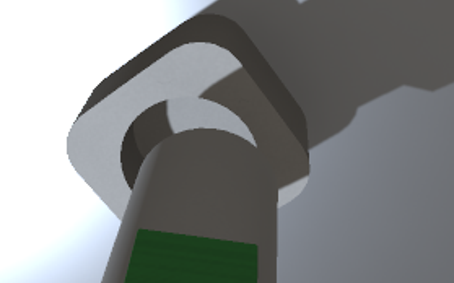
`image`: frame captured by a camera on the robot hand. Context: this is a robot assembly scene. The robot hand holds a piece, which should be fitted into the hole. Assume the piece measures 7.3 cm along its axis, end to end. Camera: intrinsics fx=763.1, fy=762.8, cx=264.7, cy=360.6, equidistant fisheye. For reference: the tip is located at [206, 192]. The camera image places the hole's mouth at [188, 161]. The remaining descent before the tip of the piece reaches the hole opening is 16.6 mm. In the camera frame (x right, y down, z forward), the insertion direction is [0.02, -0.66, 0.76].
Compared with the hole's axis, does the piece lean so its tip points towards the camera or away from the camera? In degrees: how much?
0 degrees
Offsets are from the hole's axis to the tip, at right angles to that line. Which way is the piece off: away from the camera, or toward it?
toward
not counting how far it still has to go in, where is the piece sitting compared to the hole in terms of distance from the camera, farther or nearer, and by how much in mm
nearer, 2 mm
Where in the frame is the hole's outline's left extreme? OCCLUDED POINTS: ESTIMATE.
[121, 148]
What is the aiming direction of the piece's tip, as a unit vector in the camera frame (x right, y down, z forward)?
[0.02, -0.66, 0.76]
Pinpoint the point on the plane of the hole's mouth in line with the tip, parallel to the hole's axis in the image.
[213, 157]
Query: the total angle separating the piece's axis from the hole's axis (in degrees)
0
